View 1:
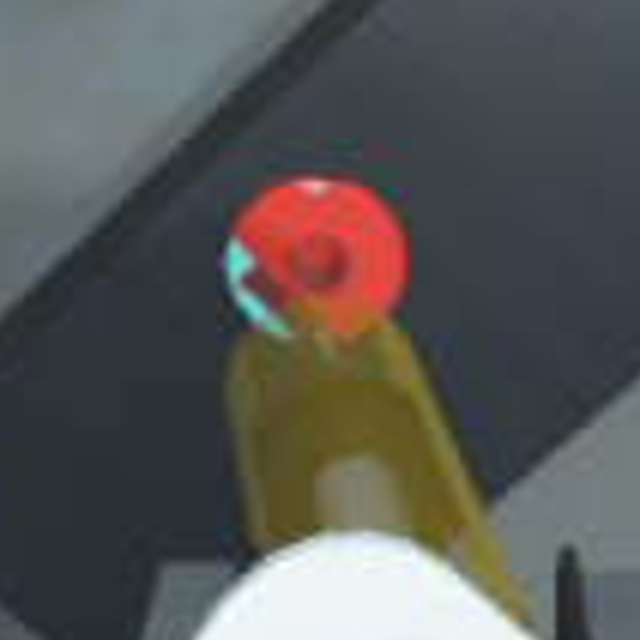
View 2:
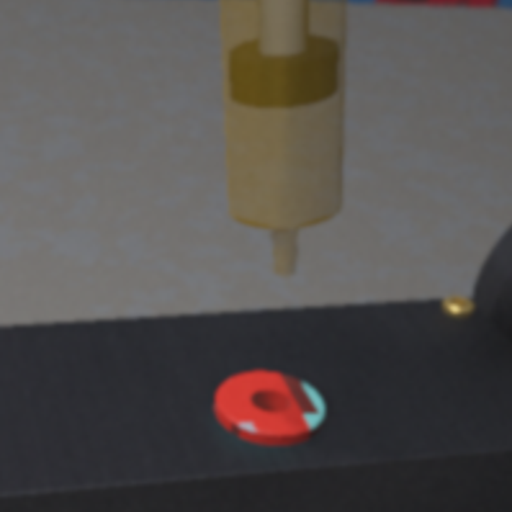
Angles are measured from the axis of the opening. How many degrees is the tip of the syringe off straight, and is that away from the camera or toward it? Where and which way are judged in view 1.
3.5°, away from the camera
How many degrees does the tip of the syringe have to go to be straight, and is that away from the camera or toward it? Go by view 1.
3.5°, toward the camera
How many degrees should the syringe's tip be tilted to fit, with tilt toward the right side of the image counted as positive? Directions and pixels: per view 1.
8.6°
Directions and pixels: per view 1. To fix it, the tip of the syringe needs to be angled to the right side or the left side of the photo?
It needs to be angled to the right side.
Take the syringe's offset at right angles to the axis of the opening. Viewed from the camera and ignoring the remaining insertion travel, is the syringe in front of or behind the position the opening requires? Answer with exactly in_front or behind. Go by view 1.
in_front
